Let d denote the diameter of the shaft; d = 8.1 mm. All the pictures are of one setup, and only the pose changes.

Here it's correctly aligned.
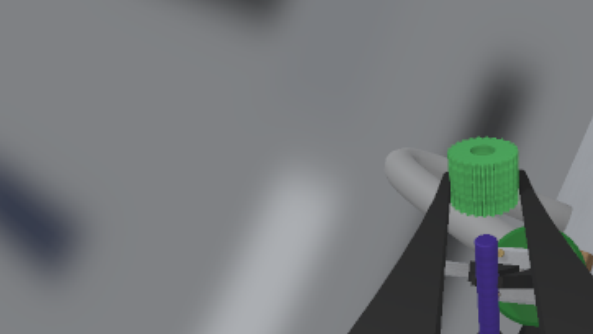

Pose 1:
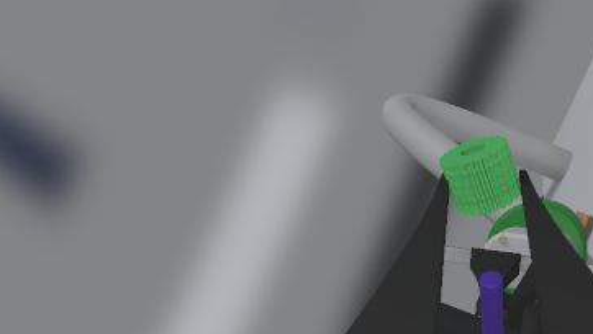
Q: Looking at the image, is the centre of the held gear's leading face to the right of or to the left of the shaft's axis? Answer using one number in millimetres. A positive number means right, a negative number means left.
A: 0.3

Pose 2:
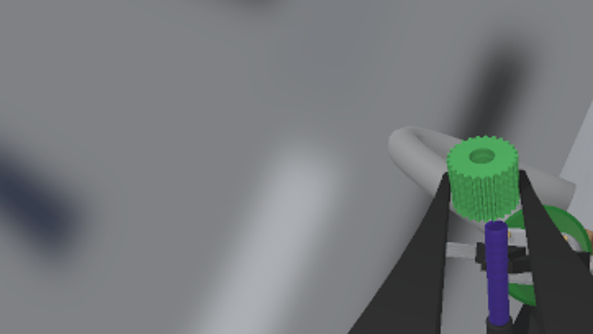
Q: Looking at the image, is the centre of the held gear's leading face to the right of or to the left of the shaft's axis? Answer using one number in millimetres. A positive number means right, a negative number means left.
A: -3.1

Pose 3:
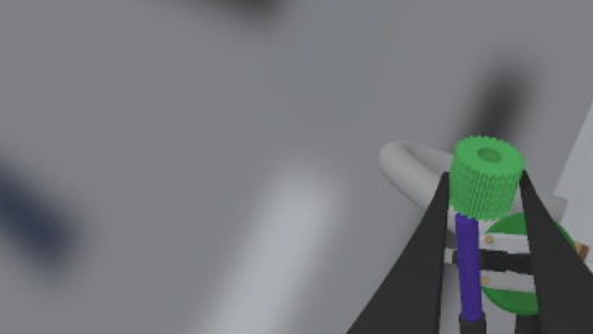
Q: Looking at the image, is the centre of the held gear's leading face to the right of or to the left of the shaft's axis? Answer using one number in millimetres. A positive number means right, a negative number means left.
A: 4.3
